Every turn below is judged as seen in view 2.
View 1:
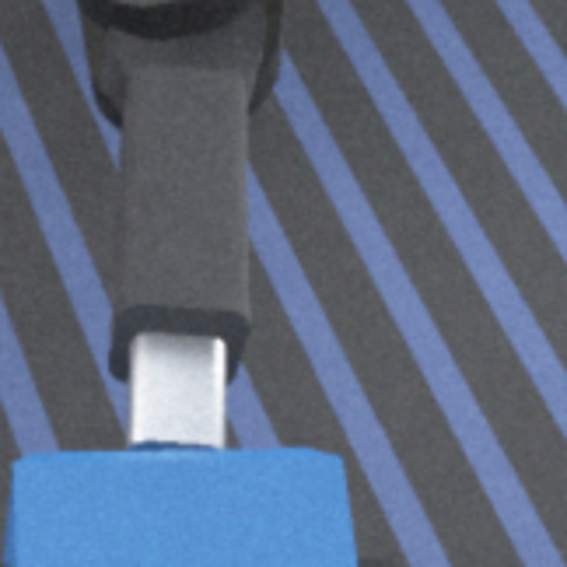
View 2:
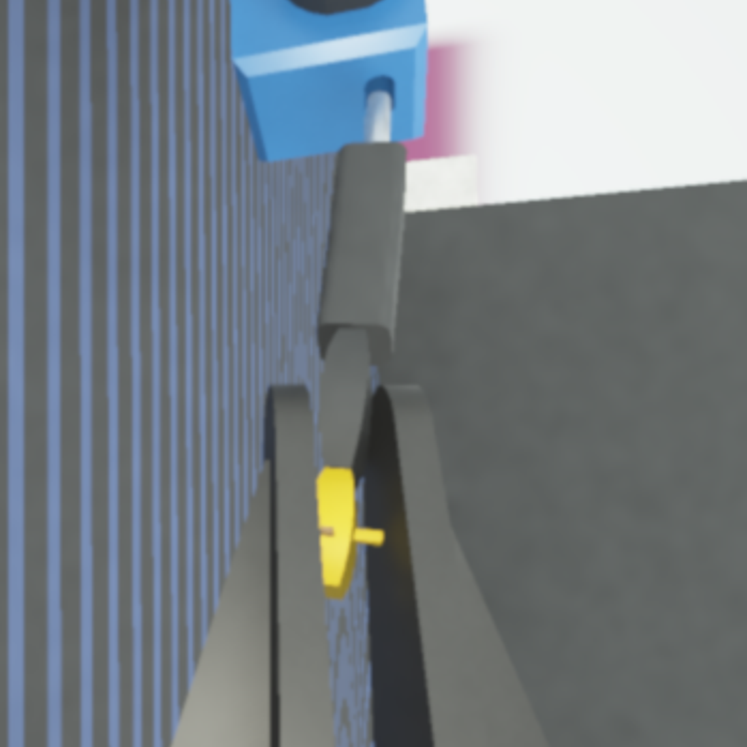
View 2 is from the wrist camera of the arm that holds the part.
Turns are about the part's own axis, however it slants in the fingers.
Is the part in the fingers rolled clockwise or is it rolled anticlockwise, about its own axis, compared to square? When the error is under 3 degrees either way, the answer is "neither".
anticlockwise
